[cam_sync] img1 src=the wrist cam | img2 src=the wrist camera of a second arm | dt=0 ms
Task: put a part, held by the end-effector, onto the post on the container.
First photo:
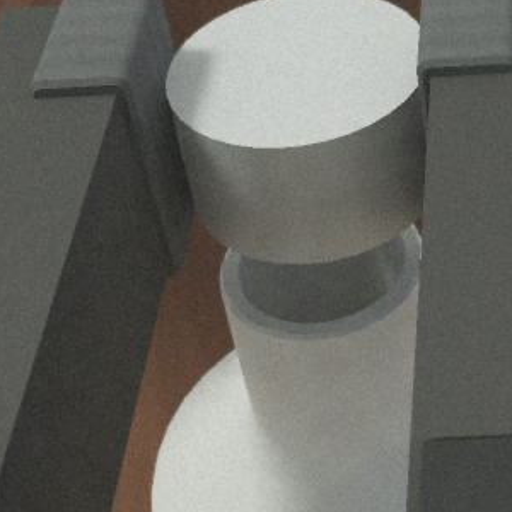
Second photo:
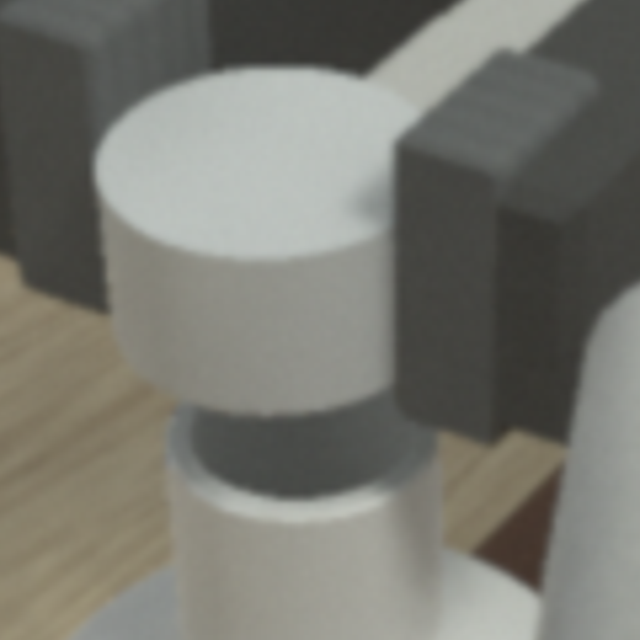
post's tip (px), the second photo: [303, 429]
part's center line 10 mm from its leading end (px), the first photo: [304, 97]
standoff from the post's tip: 1.0 cm
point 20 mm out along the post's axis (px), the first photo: [290, 105]
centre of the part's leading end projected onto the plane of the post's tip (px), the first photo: [334, 257]
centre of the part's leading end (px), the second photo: [280, 315]
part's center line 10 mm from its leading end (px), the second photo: [273, 203]
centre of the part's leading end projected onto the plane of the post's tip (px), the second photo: [286, 427]
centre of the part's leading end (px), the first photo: [319, 179]
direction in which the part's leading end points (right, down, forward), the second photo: [-0.06, 0.80, 0.60]
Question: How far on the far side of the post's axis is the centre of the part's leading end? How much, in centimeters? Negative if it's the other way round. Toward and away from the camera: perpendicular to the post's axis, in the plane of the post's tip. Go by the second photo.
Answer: 0.0
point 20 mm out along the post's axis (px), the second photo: [293, 209]
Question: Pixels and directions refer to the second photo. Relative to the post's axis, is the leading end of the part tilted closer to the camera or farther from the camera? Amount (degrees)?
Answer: farther, 1 degree
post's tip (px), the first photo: [321, 260]
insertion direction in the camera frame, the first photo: [0.07, 0.79, 0.61]
